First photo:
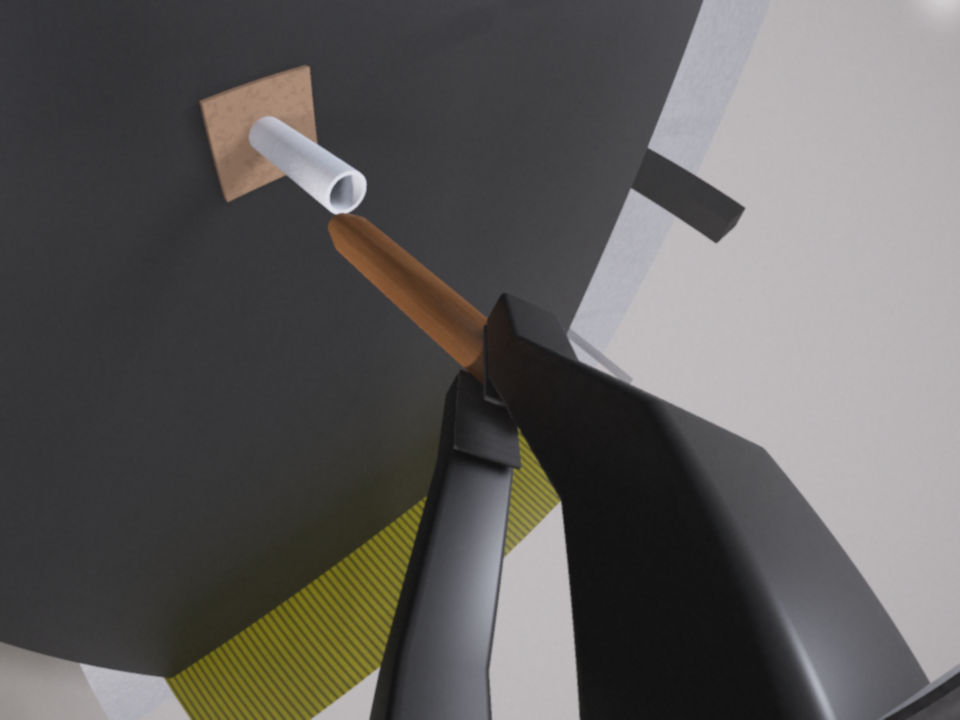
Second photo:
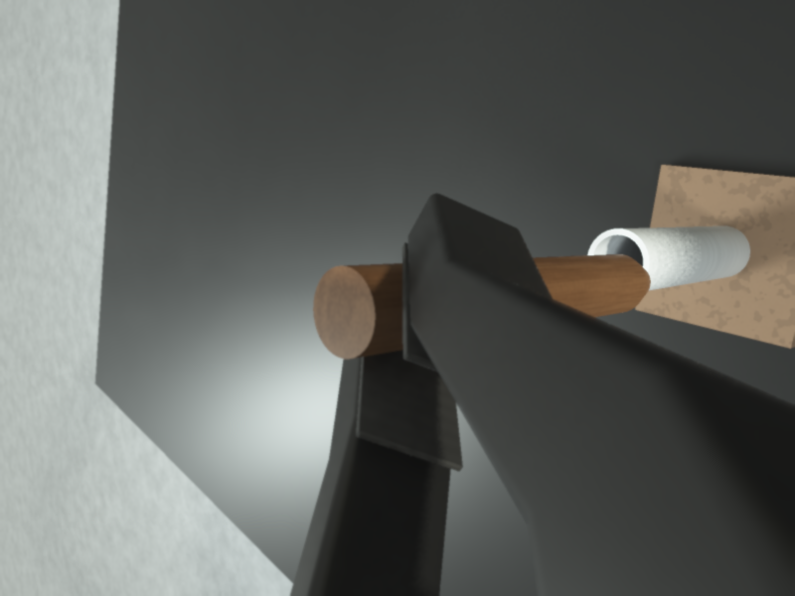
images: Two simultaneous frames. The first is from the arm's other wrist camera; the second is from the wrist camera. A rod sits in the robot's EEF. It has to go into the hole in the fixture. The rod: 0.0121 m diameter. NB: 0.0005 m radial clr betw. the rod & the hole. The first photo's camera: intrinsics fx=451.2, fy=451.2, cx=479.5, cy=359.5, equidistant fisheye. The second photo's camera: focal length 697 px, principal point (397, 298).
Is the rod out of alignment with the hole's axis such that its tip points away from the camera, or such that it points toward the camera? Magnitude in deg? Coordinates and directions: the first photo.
toward, 1°
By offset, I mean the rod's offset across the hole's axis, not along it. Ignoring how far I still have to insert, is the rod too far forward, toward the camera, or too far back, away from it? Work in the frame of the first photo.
It's too far forward.
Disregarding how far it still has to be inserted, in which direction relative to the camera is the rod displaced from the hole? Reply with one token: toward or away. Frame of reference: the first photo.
toward
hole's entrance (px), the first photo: (346, 192)
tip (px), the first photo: (338, 223)
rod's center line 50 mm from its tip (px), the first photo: (452, 322)
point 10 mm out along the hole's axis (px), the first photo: (363, 205)
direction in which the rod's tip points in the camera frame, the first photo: [-0.70, -0.62, 0.35]
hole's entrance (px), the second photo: (617, 262)
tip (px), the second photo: (633, 281)
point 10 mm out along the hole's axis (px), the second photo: (596, 264)
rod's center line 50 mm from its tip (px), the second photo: (492, 296)
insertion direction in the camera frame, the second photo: [0.70, -0.08, 0.71]
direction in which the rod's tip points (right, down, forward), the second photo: [0.70, -0.06, 0.71]
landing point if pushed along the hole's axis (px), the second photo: (663, 277)
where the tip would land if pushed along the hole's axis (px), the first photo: (315, 203)
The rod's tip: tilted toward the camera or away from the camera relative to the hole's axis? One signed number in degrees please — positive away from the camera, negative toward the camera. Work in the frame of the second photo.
0
